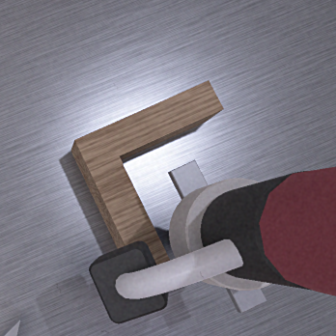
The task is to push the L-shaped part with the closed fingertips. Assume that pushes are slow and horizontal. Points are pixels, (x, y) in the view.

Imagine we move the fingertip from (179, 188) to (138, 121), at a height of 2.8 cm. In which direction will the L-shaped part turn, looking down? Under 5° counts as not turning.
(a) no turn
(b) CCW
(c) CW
b
